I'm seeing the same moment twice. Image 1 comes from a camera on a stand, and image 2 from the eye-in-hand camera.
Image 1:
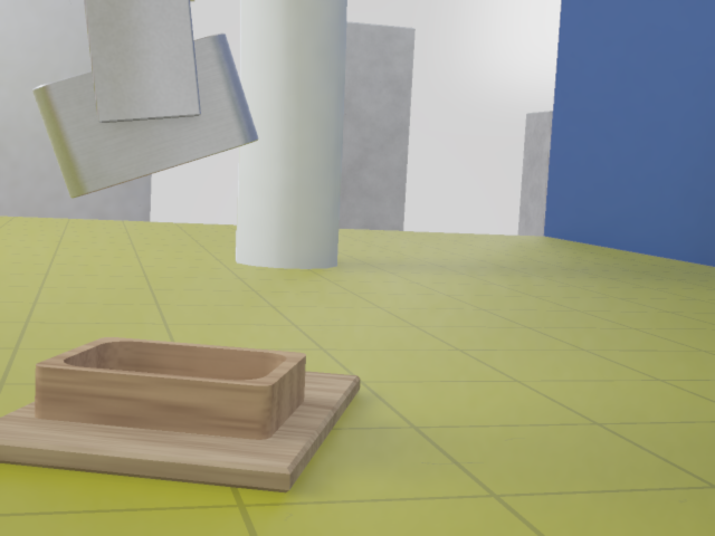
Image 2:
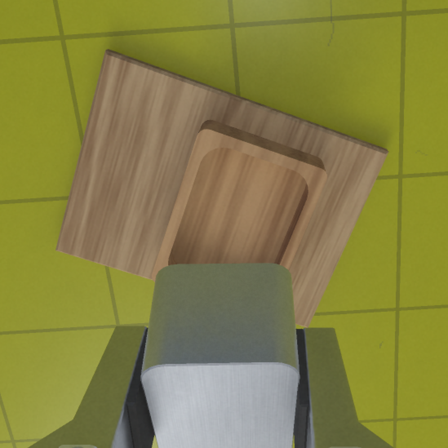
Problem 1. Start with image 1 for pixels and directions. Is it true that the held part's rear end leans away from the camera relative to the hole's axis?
no
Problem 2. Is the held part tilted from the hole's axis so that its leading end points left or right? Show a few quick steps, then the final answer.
Leading end at [166, 167]
10 mm back along its center line: [153, 128]
If it were straight, that would be at [167, 126]
The difference has a component of 14.5 px left
At about 4.15 px/mm, that's 14.5 / 4.15 = 3.5 mm
Its rear end leans asin(3.5 / 10) = 20° that way, so its leading end points right
Answer: right
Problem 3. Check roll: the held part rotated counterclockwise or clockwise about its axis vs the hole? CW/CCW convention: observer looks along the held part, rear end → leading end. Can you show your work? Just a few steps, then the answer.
Across its leading end, its midline runs from [75, 195] to [255, 139]
Matched to the hole, that would run from [82, 192] to [253, 141]
So it's rolled about 19° counterclockwise
Answer: counterclockwise
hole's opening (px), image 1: [179, 359]
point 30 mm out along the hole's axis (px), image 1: [183, 241]
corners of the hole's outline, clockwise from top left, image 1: [51, 364], [112, 339], [292, 354], [258, 382]
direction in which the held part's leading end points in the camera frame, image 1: [0.29, 0.94, 0.19]
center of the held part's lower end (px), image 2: [226, 323]
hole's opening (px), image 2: [236, 228]
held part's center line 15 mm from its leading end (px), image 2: [225, 376]
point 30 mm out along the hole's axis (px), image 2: [231, 272]
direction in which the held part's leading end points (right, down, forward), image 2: [-0.03, -0.67, 0.74]
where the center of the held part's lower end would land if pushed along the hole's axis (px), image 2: [235, 241]
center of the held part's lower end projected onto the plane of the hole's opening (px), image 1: [160, 358]
